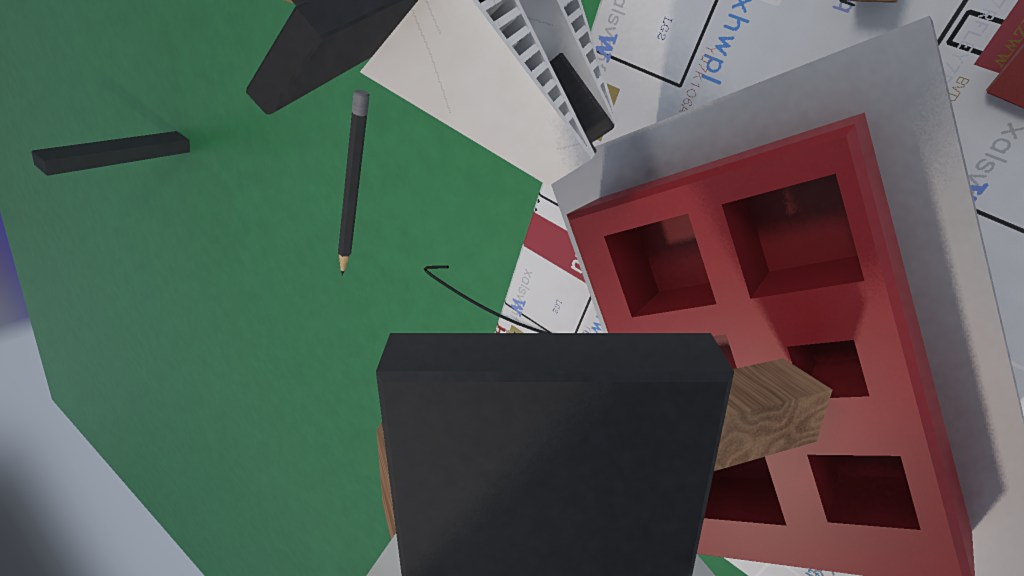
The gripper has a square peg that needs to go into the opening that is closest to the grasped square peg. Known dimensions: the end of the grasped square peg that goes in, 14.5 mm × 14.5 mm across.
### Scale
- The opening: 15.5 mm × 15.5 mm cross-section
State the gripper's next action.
Swing the square peg's rear end 34.5 degrees to the right, pivoting on its tip. Turn it 25.4 degrees anticlockwise, as seen from its rear end. Shift the square peg 4 mm to the right and 2 mm nearer to the camera. Then guide it straight in.
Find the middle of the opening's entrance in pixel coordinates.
(827, 370)
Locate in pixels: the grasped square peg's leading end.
(799, 398)
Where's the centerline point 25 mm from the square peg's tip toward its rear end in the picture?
(715, 419)
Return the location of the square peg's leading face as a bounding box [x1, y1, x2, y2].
[770, 358, 832, 441]
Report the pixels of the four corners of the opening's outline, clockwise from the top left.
(787, 346), (854, 339), (869, 396), (802, 399)
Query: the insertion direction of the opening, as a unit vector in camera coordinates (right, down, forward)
[0.56, -0.34, 0.75]
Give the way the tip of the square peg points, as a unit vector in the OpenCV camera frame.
[0.93, -0.12, 0.34]
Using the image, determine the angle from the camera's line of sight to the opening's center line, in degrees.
28.3
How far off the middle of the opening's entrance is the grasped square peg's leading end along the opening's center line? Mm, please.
15 mm
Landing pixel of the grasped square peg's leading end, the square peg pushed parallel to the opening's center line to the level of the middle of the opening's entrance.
(809, 371)
